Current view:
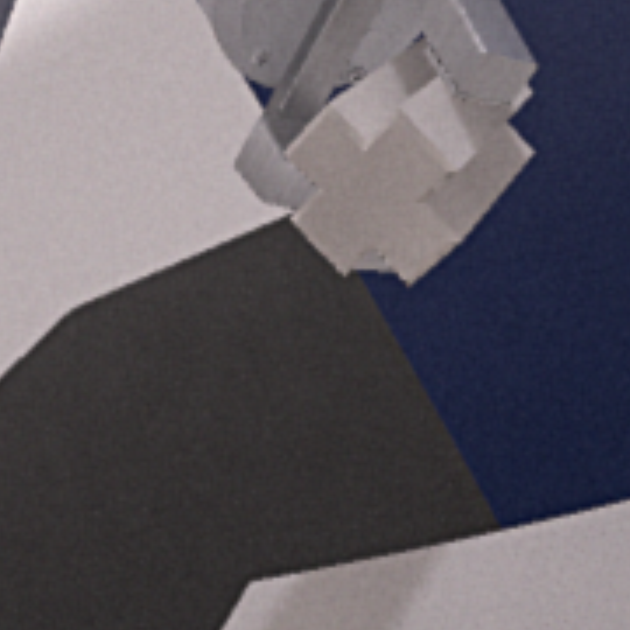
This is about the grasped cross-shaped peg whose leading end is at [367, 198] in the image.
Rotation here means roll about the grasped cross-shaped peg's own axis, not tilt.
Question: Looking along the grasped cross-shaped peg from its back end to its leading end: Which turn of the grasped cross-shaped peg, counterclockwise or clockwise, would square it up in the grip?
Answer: Clockwise
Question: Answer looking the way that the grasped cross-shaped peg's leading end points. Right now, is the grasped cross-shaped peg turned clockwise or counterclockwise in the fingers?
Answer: Counterclockwise
